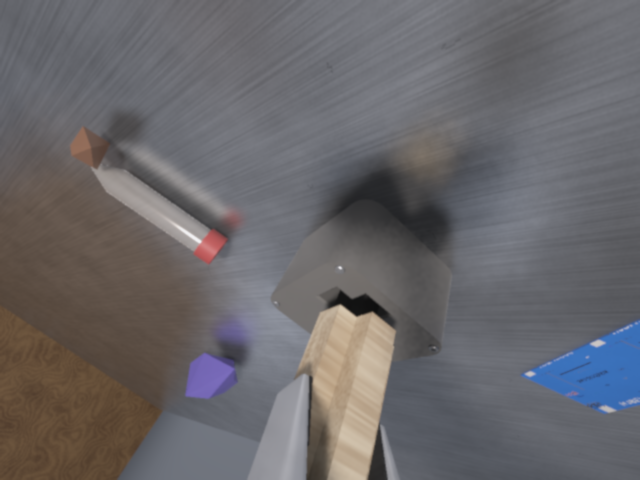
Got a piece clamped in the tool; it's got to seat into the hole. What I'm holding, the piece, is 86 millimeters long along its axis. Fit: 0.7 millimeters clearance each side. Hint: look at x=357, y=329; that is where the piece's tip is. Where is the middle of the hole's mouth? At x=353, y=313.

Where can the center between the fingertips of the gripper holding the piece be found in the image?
x=332, y=408

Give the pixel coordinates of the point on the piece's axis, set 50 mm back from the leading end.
x=318, y=459

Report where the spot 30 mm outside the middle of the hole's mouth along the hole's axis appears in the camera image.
x=331, y=373

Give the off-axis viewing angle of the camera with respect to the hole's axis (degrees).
59.2 degrees

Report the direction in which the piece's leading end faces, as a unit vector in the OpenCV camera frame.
[0.33, -0.69, 0.65]

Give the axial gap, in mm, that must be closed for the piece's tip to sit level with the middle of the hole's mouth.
10.7 mm

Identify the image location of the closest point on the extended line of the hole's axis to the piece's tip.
x=346, y=333

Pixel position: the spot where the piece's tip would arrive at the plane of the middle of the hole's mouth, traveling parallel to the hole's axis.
x=364, y=309

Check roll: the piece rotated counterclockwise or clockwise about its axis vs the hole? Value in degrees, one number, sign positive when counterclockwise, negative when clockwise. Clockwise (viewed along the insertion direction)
-1.6

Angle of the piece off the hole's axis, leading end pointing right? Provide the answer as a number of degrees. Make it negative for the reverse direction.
-2.4

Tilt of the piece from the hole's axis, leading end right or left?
left

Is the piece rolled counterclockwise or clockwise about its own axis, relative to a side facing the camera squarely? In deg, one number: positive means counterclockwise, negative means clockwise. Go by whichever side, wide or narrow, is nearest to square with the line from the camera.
-35.5

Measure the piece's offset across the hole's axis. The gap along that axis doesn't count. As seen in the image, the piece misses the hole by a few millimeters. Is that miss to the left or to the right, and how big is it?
To the right, 3.9 mm

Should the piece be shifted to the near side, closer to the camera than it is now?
No
